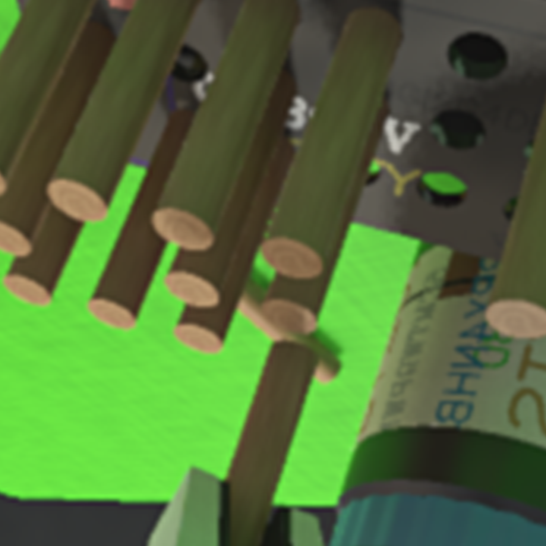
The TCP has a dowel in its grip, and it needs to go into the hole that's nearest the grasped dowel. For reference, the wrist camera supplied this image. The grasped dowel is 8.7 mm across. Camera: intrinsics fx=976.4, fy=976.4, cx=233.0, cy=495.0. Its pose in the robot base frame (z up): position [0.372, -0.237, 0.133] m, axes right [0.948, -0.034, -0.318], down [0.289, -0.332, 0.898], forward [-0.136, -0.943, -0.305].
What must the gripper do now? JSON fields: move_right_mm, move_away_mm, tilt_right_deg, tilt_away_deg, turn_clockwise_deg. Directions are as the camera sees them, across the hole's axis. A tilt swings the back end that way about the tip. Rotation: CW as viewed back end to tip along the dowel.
{"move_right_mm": -0.6, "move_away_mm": -1.7, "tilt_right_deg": -1, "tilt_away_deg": 0, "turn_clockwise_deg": 0}
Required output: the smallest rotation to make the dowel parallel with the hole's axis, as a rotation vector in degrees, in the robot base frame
[0, -1, 0]
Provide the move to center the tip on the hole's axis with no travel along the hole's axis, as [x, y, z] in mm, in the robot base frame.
[-0.3, 1.7, 0.0]
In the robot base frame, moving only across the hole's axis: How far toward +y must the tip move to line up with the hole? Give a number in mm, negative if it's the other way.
2
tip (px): (294, 353)
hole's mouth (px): (355, 169)
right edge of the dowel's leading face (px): (319, 362)
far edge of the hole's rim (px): (350, 184)
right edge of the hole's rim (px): (379, 177)
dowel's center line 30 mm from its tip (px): (240, 516)
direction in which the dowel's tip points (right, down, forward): [0.31, -0.90, 0.30]
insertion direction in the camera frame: [0.32, -0.90, 0.30]
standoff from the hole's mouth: 37 mm
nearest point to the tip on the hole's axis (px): (292, 348)
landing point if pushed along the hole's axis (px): (356, 175)
